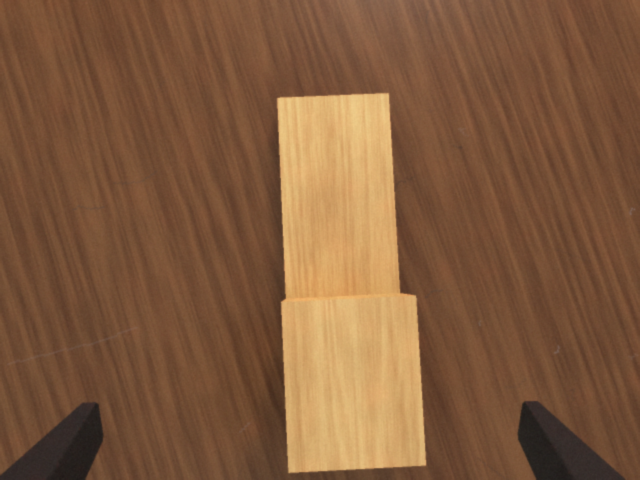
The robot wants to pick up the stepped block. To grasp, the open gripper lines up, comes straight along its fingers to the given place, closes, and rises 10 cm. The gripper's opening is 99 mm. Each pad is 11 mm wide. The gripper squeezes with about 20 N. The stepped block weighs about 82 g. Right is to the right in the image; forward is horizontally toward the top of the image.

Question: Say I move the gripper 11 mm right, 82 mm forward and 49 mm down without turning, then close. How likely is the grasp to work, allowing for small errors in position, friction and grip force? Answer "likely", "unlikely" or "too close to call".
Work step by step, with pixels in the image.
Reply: Open fingertips: [194, 131] and [494, 132]
Their height above the table: 37 mm
Way in: clear.
Between the pads: nothing. They close 25 mm short of it.
Answer: unlikely

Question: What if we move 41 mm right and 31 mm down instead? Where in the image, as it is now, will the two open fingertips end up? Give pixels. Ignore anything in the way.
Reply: [280, 392] and [619, 391]

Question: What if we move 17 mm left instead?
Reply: [29, 420] and [450, 418]
